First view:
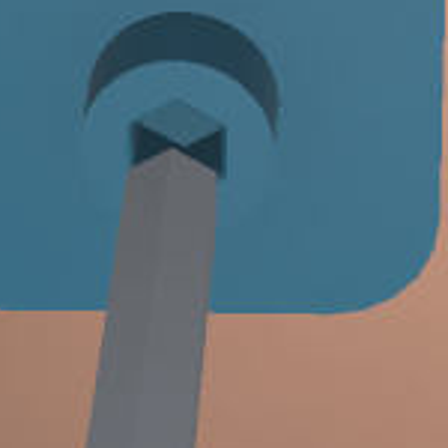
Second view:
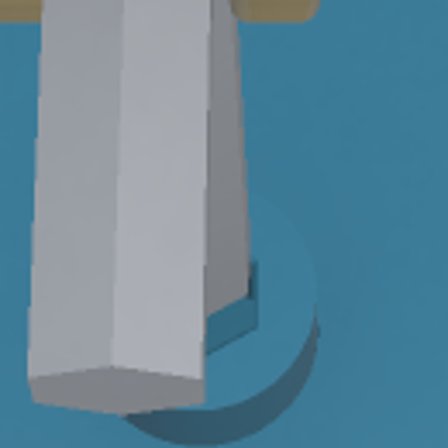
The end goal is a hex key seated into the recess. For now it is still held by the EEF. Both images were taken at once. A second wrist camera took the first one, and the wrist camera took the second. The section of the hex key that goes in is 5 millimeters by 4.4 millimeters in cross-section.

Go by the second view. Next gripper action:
It's lined up and straight, so slide it straight in.
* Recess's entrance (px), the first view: (177, 150)
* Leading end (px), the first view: (172, 191)
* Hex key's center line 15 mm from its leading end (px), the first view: (155, 336)
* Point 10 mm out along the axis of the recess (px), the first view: (165, 240)
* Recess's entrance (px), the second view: (197, 293)
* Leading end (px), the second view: (194, 264)
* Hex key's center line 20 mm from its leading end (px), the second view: (178, 107)
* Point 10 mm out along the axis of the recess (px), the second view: (190, 223)
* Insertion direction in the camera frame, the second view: [-0.02, 0.39, 0.92]
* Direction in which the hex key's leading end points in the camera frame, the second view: [-0.02, 0.39, 0.92]
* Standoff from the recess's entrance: 5 mm
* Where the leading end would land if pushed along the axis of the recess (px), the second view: (198, 295)
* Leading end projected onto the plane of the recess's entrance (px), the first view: (177, 152)
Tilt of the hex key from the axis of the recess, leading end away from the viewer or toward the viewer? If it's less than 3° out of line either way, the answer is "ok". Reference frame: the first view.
ok
